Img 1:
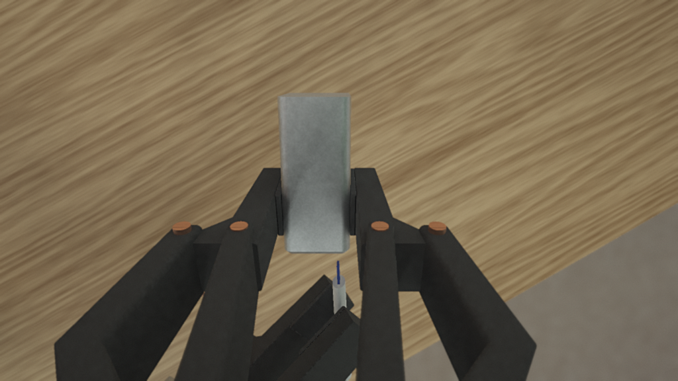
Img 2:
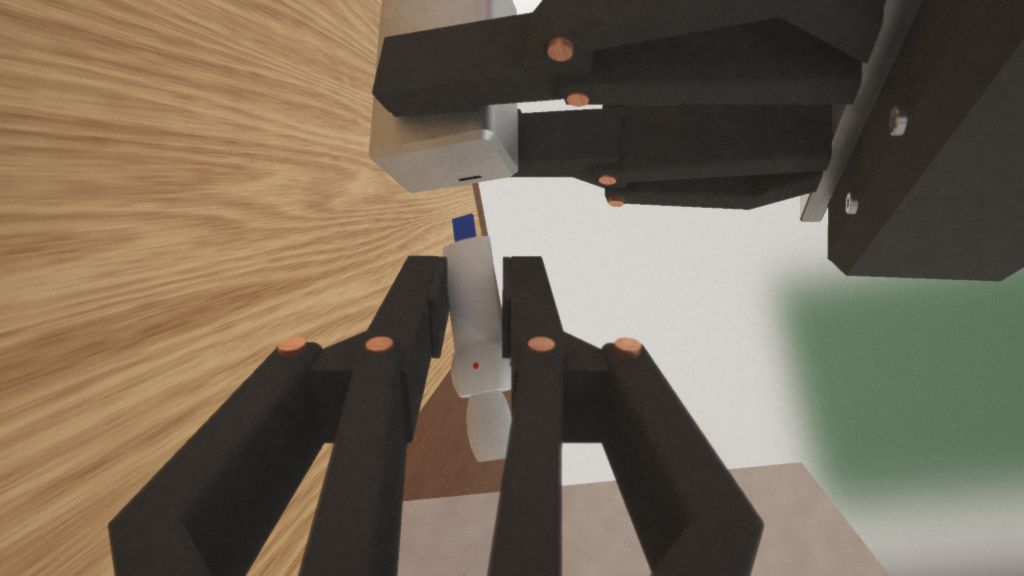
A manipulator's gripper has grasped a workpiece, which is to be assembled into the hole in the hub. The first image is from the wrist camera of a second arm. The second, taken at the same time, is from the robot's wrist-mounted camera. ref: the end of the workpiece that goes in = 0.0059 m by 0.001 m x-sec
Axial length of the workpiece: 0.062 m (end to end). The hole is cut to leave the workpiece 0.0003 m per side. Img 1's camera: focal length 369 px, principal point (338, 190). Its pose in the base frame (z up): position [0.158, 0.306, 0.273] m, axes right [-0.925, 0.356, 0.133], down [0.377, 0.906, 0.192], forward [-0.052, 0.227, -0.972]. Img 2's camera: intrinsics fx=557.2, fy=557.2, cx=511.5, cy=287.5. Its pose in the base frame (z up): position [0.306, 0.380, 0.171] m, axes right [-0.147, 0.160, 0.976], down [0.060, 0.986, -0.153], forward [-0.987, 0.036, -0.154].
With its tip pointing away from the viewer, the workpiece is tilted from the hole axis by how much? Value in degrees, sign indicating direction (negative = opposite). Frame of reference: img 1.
+8
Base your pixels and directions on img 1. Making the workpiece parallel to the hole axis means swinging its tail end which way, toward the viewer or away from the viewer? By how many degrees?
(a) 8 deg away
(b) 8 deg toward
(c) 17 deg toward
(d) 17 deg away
a
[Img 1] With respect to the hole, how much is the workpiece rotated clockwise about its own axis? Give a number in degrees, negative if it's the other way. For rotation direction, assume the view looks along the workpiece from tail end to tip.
-1
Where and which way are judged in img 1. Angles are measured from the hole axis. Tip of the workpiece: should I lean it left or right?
Right.
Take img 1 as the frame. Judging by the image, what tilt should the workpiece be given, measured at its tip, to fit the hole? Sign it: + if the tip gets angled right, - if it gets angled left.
3°
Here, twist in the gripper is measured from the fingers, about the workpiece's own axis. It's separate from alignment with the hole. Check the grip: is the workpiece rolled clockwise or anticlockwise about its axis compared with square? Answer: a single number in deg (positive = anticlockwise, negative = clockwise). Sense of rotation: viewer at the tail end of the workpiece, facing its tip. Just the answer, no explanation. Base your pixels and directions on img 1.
+21
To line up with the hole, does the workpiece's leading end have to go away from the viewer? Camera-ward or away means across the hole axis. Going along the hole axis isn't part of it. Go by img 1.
No
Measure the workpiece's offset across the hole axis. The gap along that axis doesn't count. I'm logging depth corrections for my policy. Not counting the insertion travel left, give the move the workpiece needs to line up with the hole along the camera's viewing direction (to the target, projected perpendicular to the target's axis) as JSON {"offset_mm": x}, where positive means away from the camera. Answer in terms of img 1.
{"offset_mm": -2}
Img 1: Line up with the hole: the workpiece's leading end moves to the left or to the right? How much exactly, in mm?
0 mm
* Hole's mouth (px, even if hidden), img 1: (337, 240)
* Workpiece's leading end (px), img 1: (337, 263)
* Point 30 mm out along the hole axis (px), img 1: (337, 308)
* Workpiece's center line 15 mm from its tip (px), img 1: (339, 299)
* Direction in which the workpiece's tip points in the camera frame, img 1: [-0.05, -0.99, -0.16]
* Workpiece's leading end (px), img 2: (462, 216)
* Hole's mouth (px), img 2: (469, 178)
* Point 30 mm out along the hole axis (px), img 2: (467, 285)
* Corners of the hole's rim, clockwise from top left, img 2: (457, 179), (480, 175), (482, 177), (459, 181)
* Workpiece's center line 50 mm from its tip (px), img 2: (487, 407)
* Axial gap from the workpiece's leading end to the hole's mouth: 11 mm
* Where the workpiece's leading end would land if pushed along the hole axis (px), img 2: (463, 179)
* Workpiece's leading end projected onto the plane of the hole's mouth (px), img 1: (337, 237)
